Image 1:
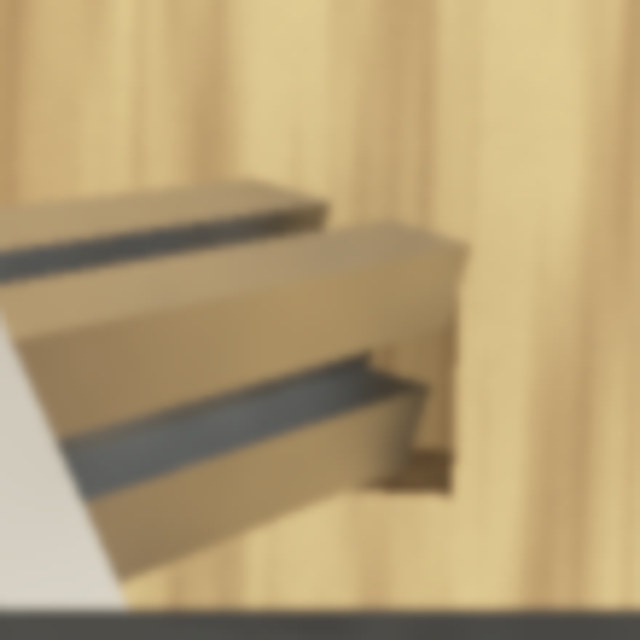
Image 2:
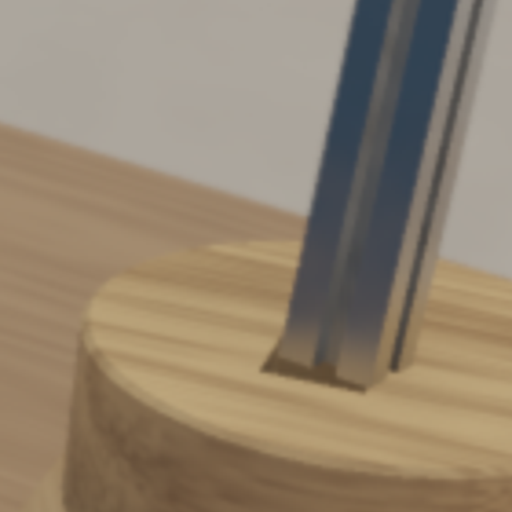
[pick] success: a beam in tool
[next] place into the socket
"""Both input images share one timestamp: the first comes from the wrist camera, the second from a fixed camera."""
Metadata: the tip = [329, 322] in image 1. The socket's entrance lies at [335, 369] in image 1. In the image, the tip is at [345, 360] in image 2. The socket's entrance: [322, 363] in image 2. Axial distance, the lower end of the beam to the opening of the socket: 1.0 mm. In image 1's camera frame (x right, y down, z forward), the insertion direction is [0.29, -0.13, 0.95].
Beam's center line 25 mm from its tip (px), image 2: [381, 200]
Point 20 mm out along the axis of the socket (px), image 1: [279, 411]
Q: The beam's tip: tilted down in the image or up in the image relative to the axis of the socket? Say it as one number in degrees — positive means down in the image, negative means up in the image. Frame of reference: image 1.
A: +3.0
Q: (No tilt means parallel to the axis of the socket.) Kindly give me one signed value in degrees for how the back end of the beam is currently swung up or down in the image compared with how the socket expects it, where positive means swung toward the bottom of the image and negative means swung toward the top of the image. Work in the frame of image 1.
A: -3.0°
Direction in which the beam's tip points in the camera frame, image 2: [-0.15, 0.92, 0.37]
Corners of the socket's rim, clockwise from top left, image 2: [282, 334], [386, 355], [364, 394], [258, 371]
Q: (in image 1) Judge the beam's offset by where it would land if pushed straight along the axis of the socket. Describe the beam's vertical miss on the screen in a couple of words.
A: Too far up
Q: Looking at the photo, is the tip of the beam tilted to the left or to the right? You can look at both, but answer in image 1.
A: To the right.
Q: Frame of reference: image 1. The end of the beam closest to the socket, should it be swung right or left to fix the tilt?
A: It should be swung left.
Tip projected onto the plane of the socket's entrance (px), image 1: [332, 320]
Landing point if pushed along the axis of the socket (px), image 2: [344, 367]
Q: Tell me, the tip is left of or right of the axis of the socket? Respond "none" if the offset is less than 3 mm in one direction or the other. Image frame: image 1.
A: none
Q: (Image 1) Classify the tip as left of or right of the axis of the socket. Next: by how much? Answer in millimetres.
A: 0.3 mm left
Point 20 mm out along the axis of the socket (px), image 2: [342, 237]
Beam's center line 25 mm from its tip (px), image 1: [227, 347]
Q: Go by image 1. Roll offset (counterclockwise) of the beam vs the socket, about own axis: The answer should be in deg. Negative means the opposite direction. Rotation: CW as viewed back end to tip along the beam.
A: -14.3
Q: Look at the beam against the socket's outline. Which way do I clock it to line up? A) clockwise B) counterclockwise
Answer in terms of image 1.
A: B
